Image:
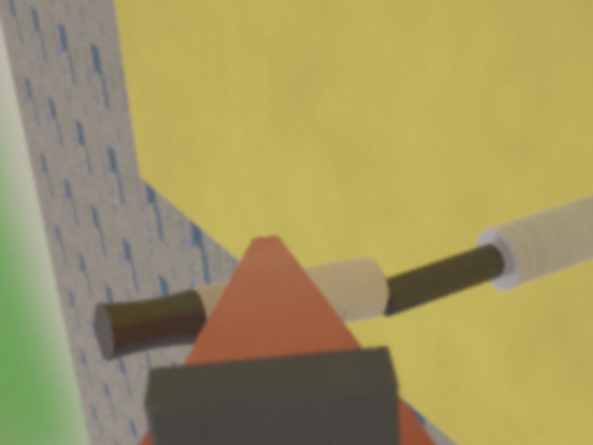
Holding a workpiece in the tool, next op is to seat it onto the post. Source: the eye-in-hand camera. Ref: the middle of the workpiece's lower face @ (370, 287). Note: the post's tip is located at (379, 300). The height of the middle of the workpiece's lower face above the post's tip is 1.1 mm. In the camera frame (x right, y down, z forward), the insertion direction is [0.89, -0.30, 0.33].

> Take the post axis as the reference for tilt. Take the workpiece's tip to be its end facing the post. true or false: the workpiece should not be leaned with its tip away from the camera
true
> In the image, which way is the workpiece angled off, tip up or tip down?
Tip down
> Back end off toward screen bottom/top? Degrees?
Toward screen top, 7.8°
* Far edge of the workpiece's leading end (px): (355, 292)
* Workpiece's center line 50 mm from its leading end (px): (137, 326)
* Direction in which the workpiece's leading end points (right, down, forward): [0.90, -0.16, 0.40]
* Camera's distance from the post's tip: 19.4 cm
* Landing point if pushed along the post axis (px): (375, 285)
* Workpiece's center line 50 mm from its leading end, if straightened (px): (141, 364)
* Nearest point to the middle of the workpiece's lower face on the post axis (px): (375, 301)
